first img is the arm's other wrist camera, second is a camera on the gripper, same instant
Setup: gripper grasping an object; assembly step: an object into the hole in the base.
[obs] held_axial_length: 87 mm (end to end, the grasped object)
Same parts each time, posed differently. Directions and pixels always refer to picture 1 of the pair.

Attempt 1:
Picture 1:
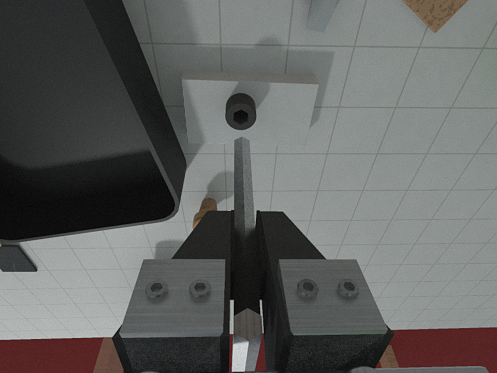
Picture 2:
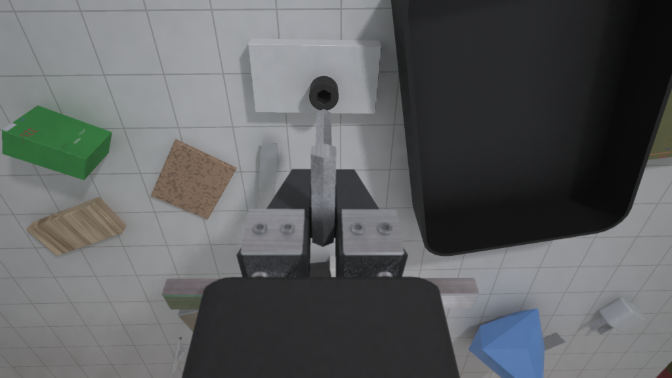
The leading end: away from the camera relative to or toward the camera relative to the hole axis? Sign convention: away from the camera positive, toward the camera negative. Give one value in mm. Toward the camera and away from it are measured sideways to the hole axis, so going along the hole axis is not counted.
0
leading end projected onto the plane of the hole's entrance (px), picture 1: (240, 117)

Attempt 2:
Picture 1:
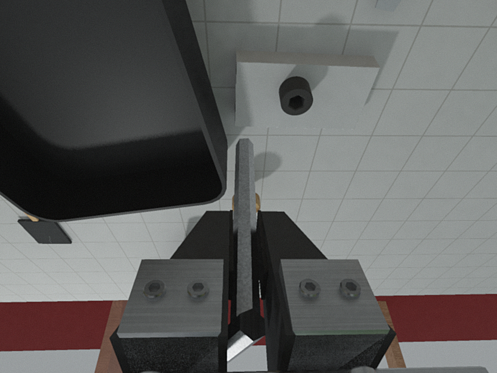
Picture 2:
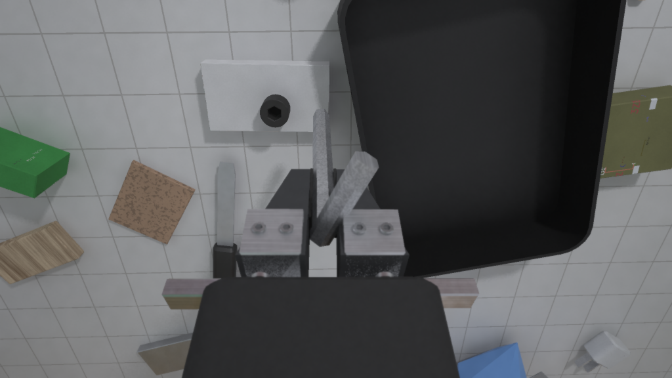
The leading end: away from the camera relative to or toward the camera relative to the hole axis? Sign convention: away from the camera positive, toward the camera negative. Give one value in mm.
1
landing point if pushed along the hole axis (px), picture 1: (243, 112)
